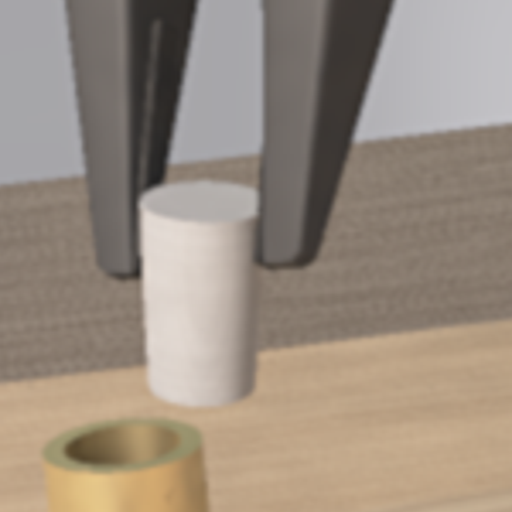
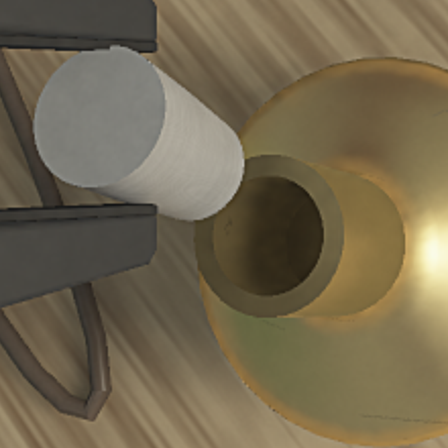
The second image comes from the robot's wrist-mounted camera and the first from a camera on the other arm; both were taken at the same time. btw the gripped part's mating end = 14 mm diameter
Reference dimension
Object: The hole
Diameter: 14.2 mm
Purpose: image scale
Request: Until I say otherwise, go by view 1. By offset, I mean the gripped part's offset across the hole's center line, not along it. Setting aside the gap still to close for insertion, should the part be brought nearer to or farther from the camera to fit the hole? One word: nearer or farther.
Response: nearer

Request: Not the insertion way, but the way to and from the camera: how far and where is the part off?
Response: 2 mm too far from the camera

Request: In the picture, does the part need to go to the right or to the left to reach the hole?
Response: It needs to go to the left.

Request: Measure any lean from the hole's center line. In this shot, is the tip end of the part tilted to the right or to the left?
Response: It's tilted to the left.

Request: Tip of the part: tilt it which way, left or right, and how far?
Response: 6° to the right

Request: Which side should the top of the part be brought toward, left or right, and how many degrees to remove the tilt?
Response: Left, 6°

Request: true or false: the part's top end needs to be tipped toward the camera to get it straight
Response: false

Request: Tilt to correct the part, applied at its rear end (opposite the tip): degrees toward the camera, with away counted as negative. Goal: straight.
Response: -5°
